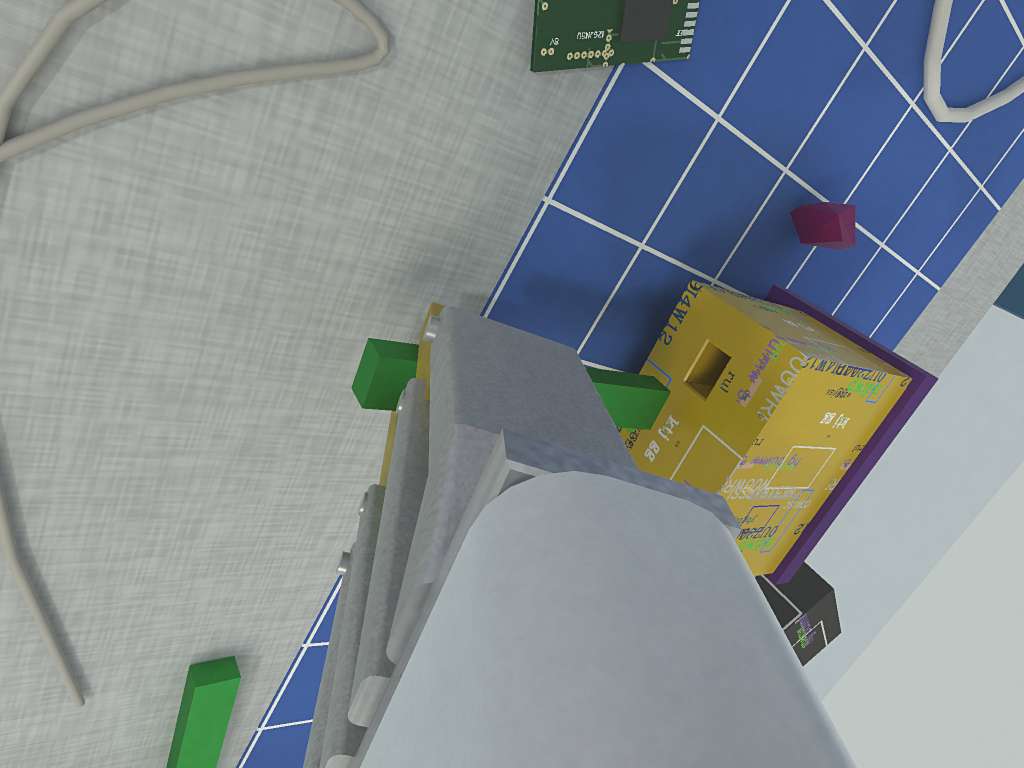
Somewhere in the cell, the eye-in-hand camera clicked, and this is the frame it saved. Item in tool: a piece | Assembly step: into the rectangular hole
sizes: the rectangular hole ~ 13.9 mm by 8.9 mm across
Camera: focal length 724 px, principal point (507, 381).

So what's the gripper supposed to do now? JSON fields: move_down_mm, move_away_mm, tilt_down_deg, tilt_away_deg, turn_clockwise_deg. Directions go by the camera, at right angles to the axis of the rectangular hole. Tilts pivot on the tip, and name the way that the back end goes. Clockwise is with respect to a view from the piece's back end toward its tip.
{"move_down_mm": -11.4, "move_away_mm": -9.8, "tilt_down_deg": 0, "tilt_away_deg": -5, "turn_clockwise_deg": 0}
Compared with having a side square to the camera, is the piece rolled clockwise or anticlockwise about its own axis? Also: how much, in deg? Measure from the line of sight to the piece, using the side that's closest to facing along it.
29 deg clockwise
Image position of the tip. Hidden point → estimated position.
(652, 403)
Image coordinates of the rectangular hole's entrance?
(706, 369)
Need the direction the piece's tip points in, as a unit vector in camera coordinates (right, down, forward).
[0.82, 0.09, 0.57]
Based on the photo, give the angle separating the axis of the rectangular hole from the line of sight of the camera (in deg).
35
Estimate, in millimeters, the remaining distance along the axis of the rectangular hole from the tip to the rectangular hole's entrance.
10 mm
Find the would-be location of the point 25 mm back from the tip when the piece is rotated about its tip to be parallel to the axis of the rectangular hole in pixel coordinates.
(591, 396)
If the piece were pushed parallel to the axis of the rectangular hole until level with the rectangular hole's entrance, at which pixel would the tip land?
(673, 405)
